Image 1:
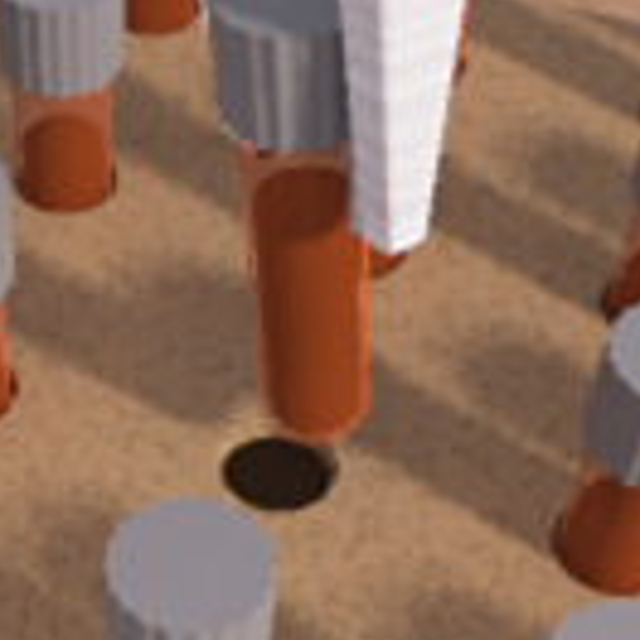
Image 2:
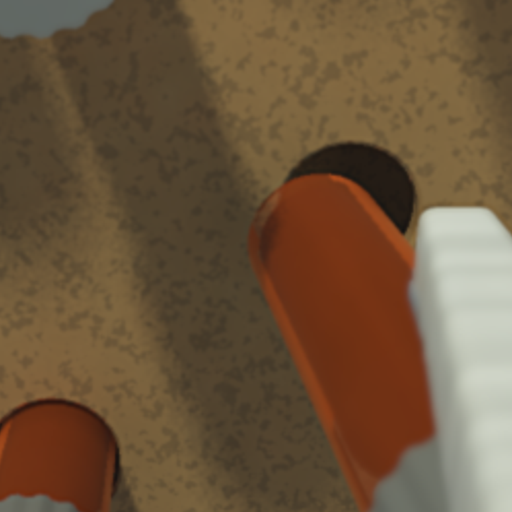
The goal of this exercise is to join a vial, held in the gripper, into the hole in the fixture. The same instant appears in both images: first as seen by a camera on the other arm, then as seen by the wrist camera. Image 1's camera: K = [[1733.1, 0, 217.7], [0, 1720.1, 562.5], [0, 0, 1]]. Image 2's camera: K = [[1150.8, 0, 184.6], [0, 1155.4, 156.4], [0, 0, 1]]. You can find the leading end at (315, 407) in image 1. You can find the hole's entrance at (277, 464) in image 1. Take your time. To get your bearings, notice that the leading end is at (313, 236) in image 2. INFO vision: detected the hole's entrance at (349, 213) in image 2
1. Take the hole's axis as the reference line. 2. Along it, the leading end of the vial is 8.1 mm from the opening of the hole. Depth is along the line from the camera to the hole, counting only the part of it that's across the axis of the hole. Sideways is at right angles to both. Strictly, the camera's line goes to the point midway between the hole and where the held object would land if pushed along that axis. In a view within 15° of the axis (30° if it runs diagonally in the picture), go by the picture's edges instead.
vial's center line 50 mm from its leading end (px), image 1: (298, 63)
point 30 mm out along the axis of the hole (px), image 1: (297, 286)
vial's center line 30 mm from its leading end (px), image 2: (411, 395)
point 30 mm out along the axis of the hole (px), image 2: (407, 331)
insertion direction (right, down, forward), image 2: [-0.01, -0.24, 0.97]
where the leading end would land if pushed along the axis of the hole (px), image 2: (304, 210)
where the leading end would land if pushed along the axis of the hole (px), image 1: (309, 451)
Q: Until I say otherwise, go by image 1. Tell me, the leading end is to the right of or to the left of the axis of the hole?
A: right
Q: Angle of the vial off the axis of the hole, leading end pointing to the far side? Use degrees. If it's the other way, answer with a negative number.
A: 2
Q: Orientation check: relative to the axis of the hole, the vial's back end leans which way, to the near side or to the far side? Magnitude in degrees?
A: near side, 2°
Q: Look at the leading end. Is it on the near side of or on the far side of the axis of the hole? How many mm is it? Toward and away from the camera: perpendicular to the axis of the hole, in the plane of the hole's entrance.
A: far side, 3 mm
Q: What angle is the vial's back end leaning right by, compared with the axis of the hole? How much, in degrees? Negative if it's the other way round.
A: -7
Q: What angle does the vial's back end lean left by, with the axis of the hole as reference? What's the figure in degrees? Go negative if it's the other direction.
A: 7
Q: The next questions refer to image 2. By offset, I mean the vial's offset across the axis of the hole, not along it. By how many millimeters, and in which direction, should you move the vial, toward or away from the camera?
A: 2 mm away from the camera
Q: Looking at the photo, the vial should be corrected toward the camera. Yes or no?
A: No
